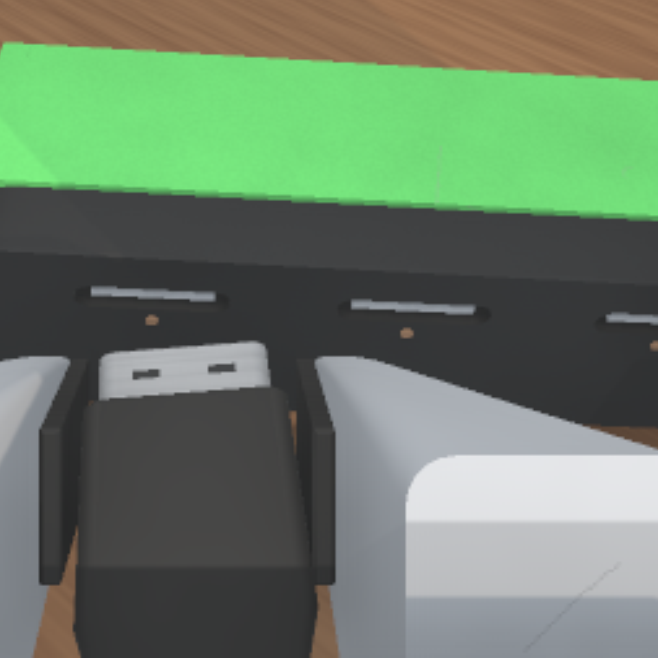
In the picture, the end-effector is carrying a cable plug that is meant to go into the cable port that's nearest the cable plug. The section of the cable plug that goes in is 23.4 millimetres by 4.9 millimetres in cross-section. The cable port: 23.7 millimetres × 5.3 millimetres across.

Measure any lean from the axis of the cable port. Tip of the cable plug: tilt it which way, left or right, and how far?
5.8° to the right
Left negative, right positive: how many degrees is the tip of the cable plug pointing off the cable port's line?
-5.8°
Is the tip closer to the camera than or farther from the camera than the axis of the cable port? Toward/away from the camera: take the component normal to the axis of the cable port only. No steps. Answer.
Closer
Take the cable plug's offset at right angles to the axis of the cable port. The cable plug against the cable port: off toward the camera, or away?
toward the camera
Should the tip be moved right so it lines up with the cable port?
No
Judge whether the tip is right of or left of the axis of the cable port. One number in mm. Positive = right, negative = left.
5.1
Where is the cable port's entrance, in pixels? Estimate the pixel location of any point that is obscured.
(152, 299)
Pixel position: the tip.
(183, 354)
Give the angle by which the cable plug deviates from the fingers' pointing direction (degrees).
41.3
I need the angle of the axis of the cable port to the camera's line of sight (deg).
57.9
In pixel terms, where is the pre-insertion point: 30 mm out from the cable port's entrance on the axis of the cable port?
(132, 519)
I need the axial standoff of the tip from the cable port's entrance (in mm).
9.2
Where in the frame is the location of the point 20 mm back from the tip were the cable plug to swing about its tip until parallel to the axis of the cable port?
(174, 510)
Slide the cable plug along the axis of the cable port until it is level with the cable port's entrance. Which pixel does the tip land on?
(186, 296)
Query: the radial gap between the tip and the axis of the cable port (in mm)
5.2
